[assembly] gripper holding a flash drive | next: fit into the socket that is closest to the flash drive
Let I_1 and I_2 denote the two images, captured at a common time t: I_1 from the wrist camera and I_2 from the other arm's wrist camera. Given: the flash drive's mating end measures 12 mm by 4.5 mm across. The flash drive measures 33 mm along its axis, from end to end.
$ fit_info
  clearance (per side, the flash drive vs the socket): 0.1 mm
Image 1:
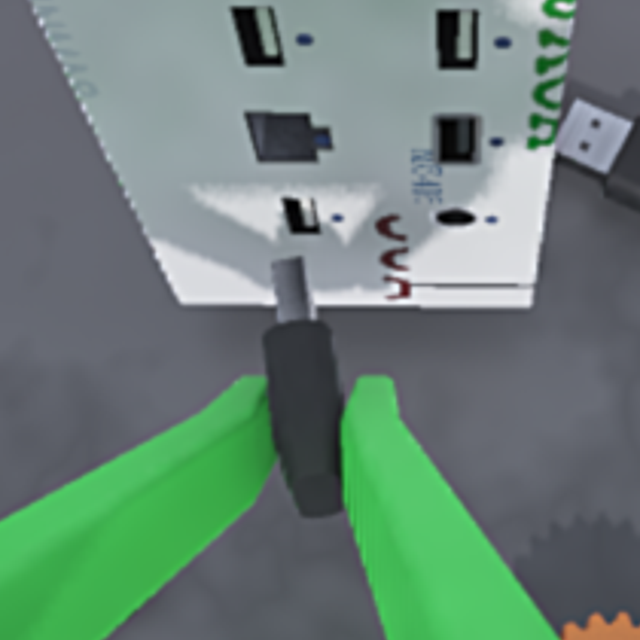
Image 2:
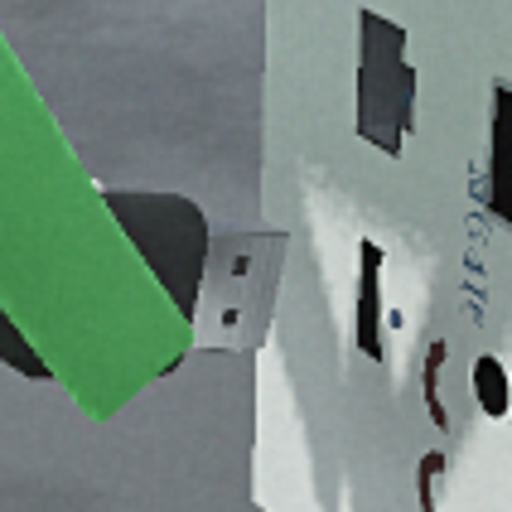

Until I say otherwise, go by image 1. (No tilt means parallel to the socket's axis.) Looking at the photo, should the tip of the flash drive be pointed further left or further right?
It should be pointed further right.
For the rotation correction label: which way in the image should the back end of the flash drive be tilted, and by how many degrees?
Left, 8°
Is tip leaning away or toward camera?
away
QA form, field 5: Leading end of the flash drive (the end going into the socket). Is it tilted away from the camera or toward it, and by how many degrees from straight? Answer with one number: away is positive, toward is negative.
15°
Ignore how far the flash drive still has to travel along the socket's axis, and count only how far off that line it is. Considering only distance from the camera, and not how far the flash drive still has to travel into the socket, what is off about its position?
It is too close to the camera
